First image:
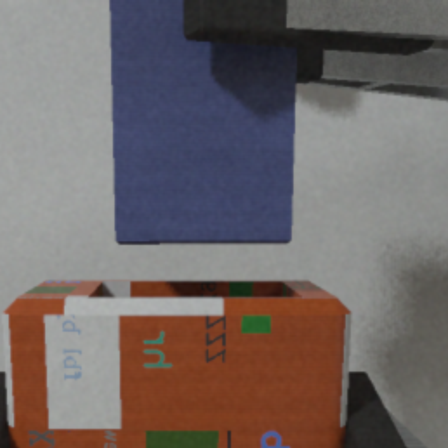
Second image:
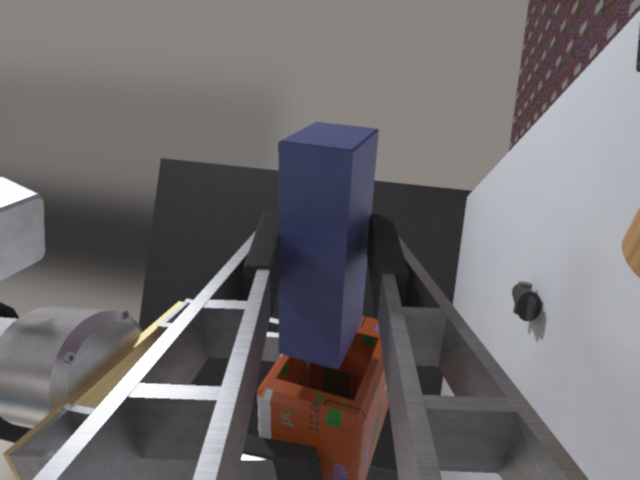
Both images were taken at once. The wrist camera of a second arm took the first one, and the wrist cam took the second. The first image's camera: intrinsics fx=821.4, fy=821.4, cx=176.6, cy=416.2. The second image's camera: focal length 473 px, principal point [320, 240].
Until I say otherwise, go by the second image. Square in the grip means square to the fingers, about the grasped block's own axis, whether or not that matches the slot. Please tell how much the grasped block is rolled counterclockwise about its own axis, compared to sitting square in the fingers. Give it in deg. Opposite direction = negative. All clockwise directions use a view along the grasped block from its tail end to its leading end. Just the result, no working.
-18
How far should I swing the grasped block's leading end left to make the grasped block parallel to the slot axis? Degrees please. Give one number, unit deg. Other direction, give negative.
0
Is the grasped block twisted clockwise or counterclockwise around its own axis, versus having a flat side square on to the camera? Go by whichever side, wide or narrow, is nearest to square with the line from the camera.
clockwise
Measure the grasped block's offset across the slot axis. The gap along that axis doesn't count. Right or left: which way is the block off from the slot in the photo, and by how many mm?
Left, 3 mm
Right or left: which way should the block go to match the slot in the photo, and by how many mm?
Right, 3 mm
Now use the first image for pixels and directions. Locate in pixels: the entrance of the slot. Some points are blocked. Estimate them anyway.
[193, 288]
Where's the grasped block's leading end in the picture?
[201, 241]
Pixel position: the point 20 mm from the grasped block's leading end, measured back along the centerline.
[201, 119]
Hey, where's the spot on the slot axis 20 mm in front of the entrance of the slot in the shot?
[194, 172]
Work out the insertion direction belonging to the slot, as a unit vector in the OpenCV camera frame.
[0.00, 0.97, 0.25]
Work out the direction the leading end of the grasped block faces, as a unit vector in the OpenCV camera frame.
[0.01, 0.97, 0.25]
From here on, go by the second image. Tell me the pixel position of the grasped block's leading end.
[322, 338]
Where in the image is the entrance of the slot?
[330, 356]
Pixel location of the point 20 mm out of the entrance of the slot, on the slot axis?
[333, 310]
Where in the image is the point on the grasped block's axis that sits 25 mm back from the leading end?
[325, 276]
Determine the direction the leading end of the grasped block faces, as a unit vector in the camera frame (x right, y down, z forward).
[-0.04, 0.90, 0.44]
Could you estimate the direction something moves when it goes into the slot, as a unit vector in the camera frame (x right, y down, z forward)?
[-0.03, 0.90, 0.44]
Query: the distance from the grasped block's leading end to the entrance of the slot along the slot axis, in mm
8 mm
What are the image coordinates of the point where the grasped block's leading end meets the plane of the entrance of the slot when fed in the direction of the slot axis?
[321, 356]
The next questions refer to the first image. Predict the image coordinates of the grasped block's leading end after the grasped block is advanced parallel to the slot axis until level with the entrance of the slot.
[201, 290]
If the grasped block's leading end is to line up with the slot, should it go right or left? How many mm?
left, 1 mm
